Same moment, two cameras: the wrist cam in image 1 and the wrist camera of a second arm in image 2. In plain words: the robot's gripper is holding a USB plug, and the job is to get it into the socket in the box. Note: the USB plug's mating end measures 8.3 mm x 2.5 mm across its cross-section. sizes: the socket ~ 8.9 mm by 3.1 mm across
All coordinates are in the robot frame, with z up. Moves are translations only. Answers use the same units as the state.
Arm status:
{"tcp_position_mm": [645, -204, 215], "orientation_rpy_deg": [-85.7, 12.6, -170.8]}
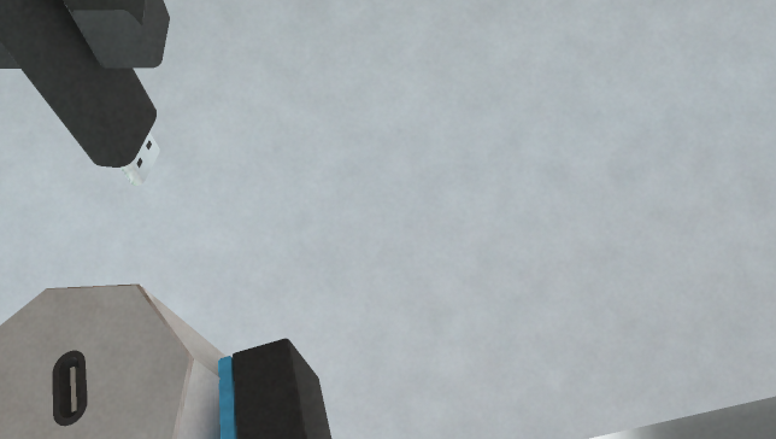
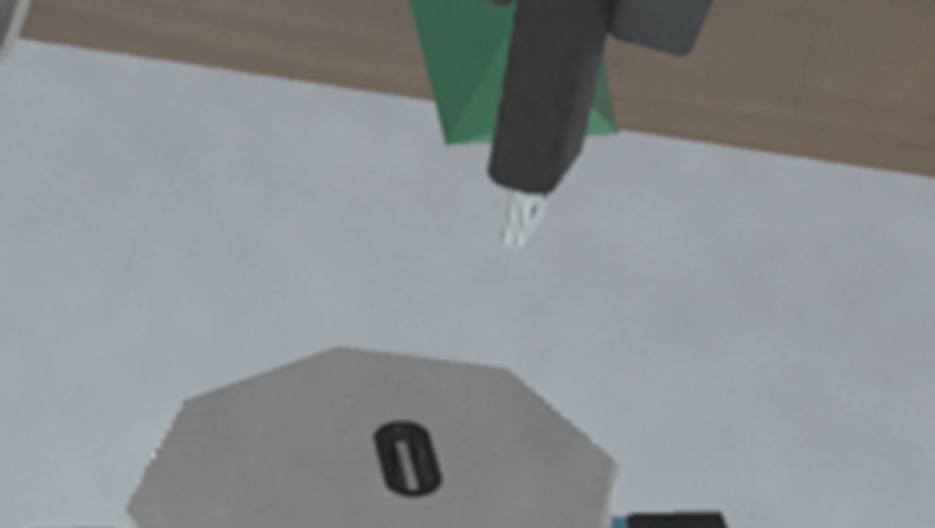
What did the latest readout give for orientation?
[-85.7, 12.6, -170.8]
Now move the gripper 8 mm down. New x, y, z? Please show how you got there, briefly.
Now at [645, -204, 215]
Move by [0, 0, -8]
x: 645 + 0 = 645
y: -204 + 0 = -204
z: 215 - 8 = 207
=> [645, -204, 207]
